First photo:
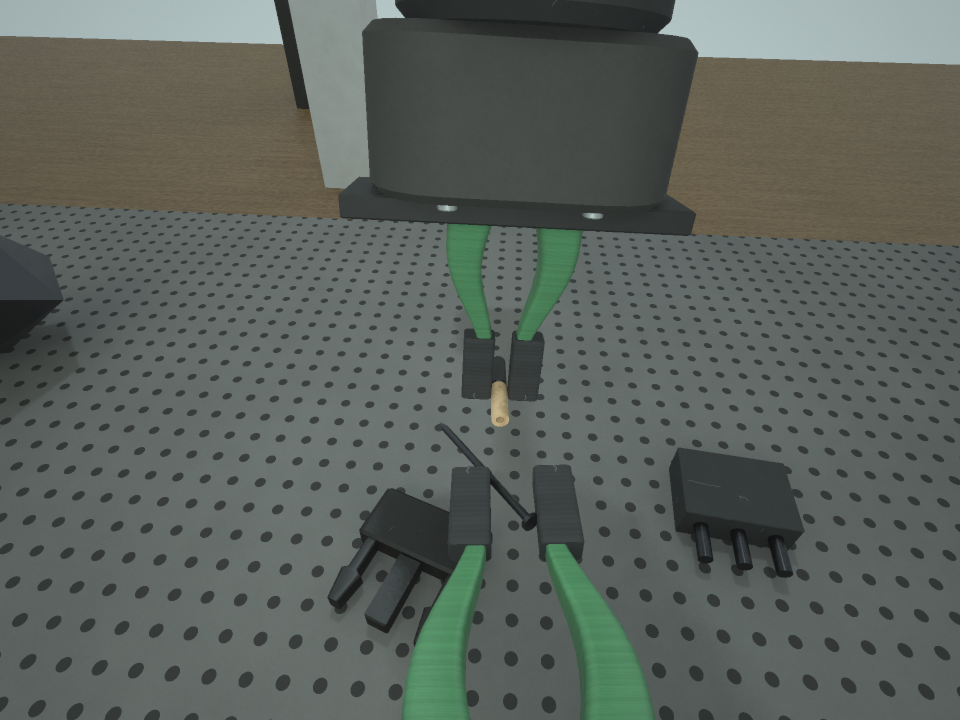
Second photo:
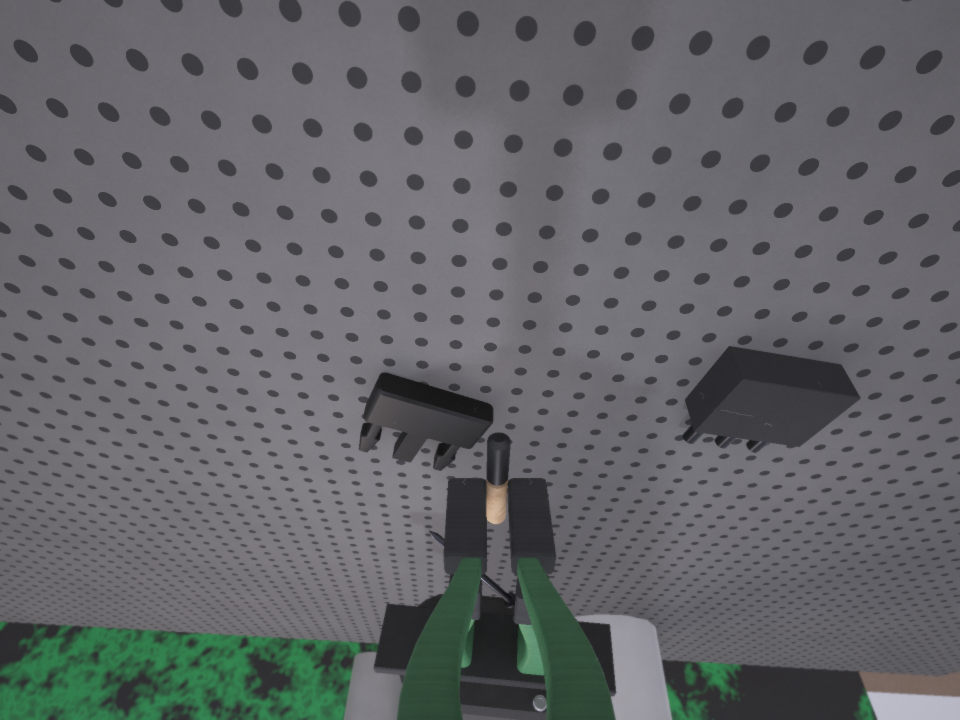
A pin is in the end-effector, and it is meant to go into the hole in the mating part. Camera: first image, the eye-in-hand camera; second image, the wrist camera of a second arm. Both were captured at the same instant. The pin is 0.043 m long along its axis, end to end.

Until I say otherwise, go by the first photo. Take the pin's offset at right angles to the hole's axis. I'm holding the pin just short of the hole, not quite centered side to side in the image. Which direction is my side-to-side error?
Leftward.

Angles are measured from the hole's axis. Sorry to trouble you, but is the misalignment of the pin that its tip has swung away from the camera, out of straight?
Yes

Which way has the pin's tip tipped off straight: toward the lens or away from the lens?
Away from the lens, by 4°.

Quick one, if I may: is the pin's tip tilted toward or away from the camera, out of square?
Away

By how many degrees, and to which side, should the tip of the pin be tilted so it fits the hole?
33° to the right

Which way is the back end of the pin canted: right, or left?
It's canted right.

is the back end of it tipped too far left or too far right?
right

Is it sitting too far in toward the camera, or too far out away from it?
Too far in toward the camera

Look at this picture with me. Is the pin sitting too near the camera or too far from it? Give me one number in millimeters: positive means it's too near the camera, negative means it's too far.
+2.4 mm
